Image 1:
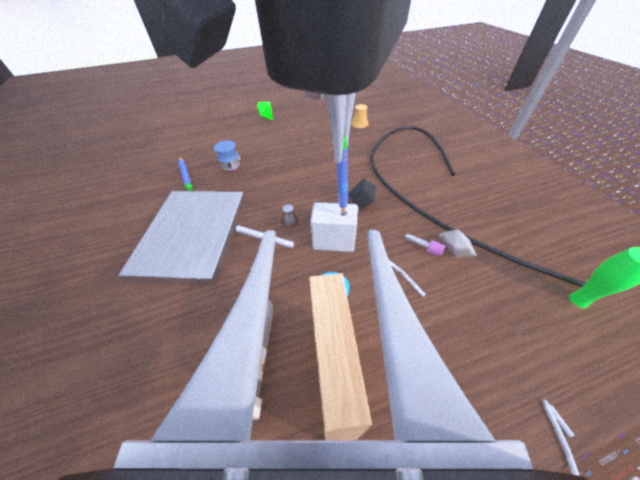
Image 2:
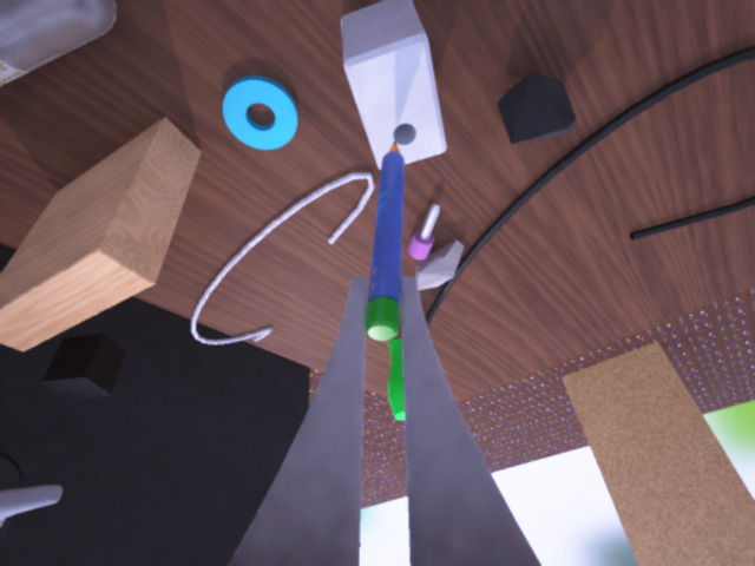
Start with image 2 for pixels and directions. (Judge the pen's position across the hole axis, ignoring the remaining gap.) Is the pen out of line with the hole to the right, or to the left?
left
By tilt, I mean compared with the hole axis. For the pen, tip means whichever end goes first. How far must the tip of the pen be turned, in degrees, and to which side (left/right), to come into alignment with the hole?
8 degrees, left
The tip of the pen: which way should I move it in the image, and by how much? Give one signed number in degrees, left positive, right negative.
8°
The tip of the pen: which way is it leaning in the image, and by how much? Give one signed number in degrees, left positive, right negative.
-8°
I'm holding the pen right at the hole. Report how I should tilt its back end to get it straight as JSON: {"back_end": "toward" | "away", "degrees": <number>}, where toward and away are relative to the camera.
{"back_end": "away", "degrees": 3}
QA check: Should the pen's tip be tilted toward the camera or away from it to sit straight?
The tip should be tilted 3° toward the camera.
